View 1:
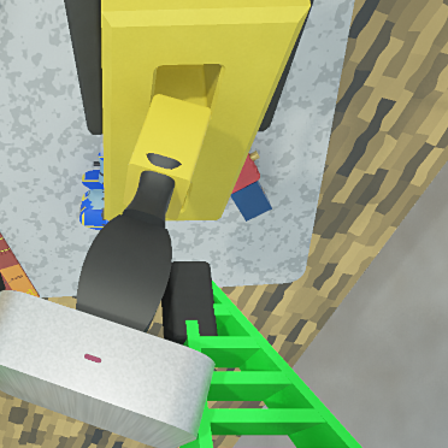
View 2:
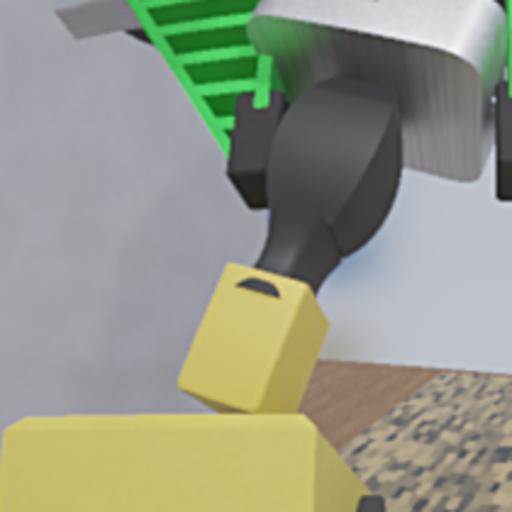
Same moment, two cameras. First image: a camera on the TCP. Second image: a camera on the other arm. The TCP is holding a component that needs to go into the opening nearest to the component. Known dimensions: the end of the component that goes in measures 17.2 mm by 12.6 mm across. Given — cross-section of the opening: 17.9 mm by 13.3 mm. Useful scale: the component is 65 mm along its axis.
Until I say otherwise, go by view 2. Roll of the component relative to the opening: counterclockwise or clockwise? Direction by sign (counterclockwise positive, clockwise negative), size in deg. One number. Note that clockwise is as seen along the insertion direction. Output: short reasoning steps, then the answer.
Across its leading end, its midline runs from [197, 400] to [271, 426]
Matched to the opening, that would run from [196, 400] to [271, 426]
So it's rolled about 2° clockwise
Final answer: -2

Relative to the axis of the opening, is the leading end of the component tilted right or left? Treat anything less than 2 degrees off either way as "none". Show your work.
Leading end at [233, 413]
50 mm back along its center line: [362, 119]
If it were straight, that would be at [266, 112]
The difference has a component of 93.5 px right
At about 6.25 px/mm, that's 93.5 / 6.25 = 15.0 mm
Its rear end leans asin(15.0 / 50) = 17° that way, so its leading end points left
Final answer: Left

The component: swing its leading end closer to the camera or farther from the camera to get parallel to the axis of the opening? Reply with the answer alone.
Closer

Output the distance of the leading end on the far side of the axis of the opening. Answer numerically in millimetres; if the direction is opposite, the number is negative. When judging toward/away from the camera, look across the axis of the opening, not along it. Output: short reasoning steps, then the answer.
View 2: leading end at [233, 413], opening at [214, 445]
View 1: leading end at [177, 124], opening at [184, 95]
Let g be the gap along the axis, d the offset away from view 2's camera, and s the offset to the right in view 2
s ≈ 2.3 mm
In view 2 it looks 4.8 mm out along the axis: 0.99 g - 0.17 d = 4.8
In view 1 it looks 5.9 mm out along the axis: 0.78 g + 0.62 d + 0.08 s = 5.9
Solving: g = 5.3 mm, d = 2.6 mm
Final answer: 2.6

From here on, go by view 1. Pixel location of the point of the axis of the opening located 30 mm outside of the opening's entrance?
[193, 218]

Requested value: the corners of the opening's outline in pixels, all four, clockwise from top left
[157, 67], [222, 66], [208, 120], [151, 121]

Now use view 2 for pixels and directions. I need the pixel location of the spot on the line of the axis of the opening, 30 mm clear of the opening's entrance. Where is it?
[233, 242]

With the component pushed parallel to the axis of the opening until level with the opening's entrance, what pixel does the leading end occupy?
[231, 449]

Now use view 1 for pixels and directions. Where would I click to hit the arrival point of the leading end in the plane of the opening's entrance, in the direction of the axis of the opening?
[176, 105]
